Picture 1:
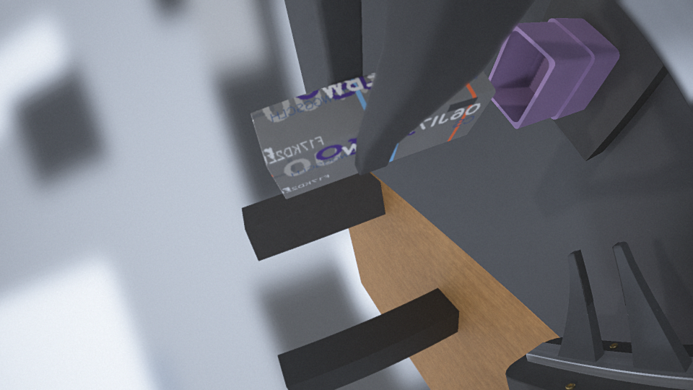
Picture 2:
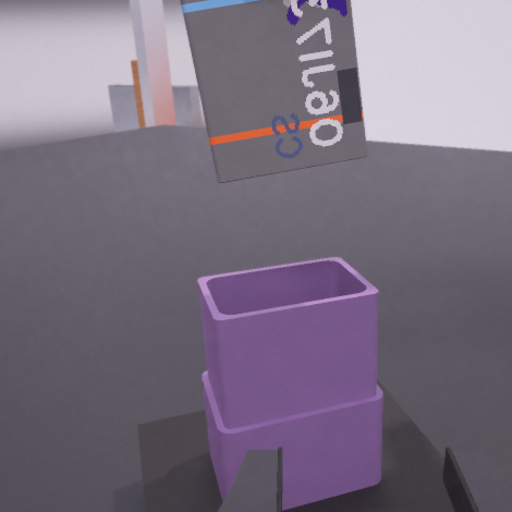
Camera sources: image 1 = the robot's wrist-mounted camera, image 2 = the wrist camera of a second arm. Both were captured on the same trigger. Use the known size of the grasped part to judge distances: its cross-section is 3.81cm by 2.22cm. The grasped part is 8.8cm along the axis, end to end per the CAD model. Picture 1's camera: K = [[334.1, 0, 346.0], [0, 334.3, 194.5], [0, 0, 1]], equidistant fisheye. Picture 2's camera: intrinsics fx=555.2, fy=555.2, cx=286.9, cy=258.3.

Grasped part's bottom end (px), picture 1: (467, 94)
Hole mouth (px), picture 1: (515, 77)
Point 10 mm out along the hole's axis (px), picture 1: (502, 80)
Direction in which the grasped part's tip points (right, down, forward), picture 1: [0.93, -0.34, 0.10]
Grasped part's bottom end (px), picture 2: (289, 162)
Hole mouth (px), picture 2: (284, 284)
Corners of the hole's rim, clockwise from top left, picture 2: (204, 279), (335, 259), (371, 290), (221, 317)
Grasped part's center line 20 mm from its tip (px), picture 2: (276, 85)
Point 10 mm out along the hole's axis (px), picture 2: (282, 253)
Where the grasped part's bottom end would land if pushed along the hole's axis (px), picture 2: (294, 290)
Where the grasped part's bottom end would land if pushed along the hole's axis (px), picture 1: (523, 82)
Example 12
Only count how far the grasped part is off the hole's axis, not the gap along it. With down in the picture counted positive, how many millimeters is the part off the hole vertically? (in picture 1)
2.8 mm
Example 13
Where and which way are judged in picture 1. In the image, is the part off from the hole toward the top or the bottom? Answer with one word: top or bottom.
bottom
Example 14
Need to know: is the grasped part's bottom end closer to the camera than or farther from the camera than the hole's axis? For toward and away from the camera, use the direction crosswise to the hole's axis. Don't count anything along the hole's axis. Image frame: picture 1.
Closer
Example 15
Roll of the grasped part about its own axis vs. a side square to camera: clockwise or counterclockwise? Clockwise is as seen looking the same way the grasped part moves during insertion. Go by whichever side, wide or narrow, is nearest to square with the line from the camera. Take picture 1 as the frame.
Counterclockwise
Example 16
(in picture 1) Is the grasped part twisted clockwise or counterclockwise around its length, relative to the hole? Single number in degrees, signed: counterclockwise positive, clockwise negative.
-11
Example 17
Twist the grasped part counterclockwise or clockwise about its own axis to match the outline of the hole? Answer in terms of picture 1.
Counterclockwise
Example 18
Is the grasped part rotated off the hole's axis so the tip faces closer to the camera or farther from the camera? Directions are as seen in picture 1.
Closer
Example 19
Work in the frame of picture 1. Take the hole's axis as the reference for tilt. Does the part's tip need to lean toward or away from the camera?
It needs to lean away from the camera.
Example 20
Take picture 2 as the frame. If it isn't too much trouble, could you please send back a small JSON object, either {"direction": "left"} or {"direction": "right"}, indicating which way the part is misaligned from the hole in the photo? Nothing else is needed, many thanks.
{"direction": "right"}
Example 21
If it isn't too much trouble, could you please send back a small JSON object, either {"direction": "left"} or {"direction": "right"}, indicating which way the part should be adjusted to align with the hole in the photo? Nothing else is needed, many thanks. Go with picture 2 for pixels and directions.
{"direction": "left"}
